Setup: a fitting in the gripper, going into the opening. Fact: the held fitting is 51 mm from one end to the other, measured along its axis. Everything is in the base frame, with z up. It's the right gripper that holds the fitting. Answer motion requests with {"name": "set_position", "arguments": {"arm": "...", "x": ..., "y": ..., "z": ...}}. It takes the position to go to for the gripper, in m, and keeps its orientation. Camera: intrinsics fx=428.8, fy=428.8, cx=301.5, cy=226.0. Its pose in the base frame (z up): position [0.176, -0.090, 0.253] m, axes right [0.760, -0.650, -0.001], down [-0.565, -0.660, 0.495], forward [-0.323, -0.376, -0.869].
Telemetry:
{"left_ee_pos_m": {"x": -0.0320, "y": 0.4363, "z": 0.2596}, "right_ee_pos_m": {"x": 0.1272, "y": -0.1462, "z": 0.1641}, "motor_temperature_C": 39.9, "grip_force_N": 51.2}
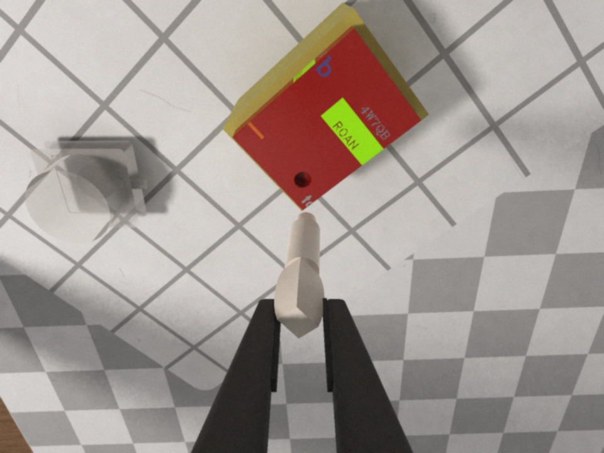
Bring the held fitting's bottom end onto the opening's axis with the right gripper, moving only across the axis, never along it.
{"name": "set_position", "arguments": {"arm": "right", "x": 0.1209, "y": -0.1519, "z": 0.1641}}
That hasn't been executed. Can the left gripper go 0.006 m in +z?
{"name": "set_position", "arguments": {"arm": "left", "x": -0.0320, "y": 0.4363, "z": 0.2656}}
